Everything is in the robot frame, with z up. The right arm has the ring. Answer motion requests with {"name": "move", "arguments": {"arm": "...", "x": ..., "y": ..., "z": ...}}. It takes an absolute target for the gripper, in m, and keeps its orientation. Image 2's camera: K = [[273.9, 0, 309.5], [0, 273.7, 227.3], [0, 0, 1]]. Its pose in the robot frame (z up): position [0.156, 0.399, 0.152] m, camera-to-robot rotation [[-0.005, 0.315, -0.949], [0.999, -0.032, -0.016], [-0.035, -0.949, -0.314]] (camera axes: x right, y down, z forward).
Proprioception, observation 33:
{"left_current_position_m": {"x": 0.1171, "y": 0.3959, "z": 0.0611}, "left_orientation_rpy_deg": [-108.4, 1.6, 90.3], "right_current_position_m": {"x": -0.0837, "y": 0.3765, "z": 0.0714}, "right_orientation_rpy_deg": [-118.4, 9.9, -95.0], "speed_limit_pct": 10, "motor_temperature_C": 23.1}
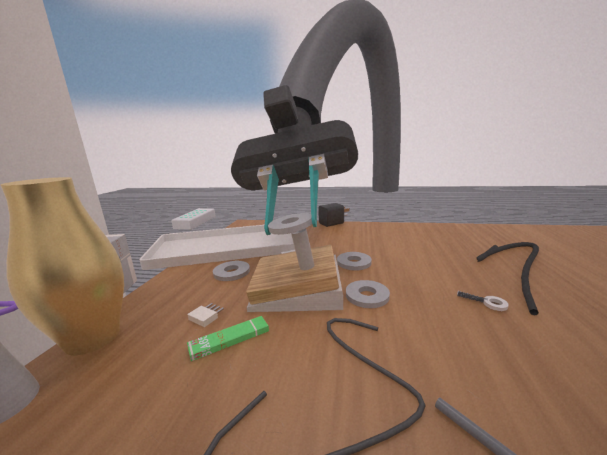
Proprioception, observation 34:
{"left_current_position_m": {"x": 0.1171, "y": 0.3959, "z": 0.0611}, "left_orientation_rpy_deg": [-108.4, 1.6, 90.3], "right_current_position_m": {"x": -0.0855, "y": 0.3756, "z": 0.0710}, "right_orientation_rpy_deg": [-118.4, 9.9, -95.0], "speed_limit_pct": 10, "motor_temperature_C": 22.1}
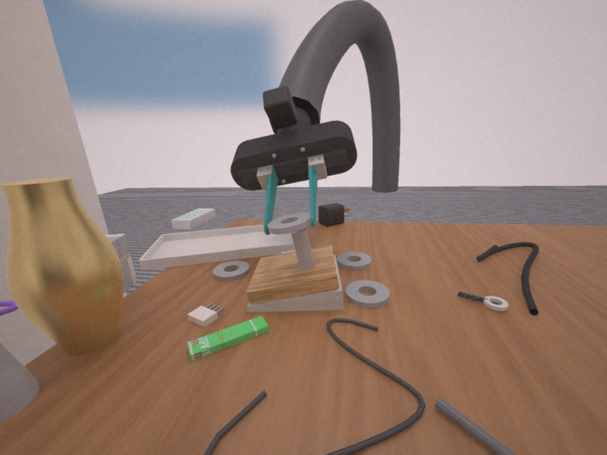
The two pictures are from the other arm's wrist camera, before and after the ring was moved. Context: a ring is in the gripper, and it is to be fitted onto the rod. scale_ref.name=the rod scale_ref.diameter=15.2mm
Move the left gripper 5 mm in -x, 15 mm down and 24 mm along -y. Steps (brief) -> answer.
Now at {"x": 0.1171, "y": 0.3959, "z": 0.0611}
Move by {"x": -0.0050, "y": -0.0240, "z": -0.0150}
x: 0.1171 - 0.0050 = 0.1121
y: 0.3959 - 0.0240 = 0.3719
z: 0.0611 - 0.0150 = 0.0461
=> {"name": "move", "arguments": {"arm": "left", "x": 0.1121, "y": 0.3719, "z": 0.0461}}
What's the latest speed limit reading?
10%
